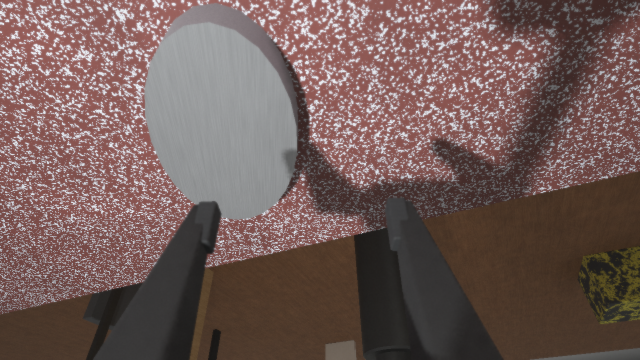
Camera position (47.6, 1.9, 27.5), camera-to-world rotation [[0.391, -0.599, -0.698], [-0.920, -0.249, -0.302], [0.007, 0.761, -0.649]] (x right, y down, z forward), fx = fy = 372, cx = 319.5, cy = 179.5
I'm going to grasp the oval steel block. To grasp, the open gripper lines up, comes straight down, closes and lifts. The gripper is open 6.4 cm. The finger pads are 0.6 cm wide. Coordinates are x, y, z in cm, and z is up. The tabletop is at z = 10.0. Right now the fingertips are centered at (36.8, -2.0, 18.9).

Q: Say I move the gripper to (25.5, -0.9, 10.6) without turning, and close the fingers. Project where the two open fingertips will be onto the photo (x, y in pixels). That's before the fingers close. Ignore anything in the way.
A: (192, 196) and (279, 194)

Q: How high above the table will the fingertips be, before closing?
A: 0.6 cm

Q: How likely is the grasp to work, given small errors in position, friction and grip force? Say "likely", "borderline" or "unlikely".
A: unlikely
